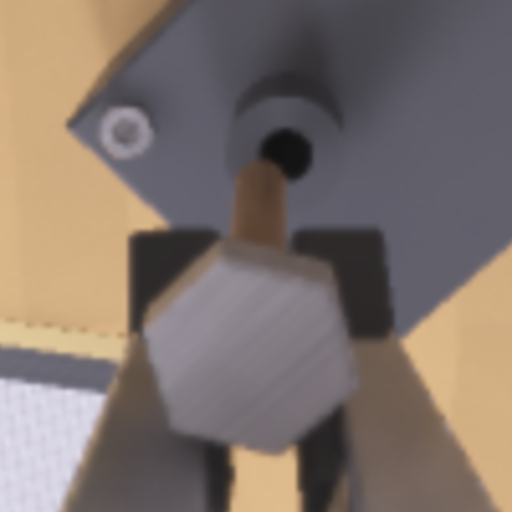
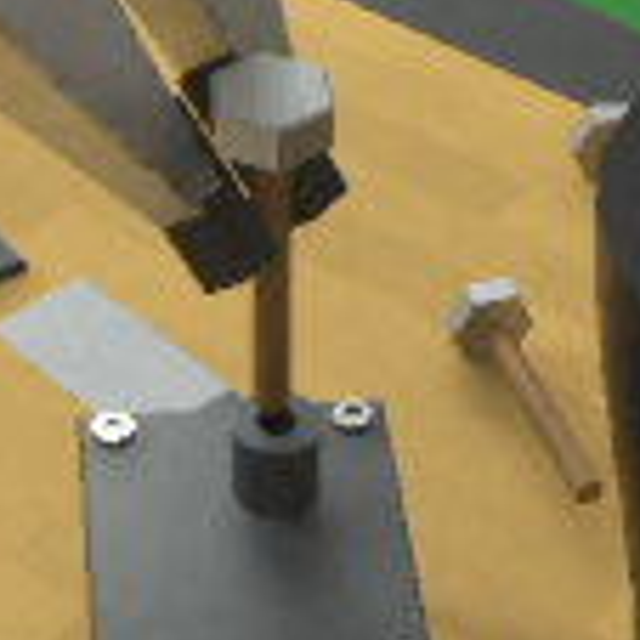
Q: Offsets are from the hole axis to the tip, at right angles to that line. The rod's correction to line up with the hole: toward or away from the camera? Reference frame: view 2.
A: Toward
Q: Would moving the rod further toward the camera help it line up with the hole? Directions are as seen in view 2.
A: Yes
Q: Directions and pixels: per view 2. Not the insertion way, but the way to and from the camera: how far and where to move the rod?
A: 4 mm closer to the camera
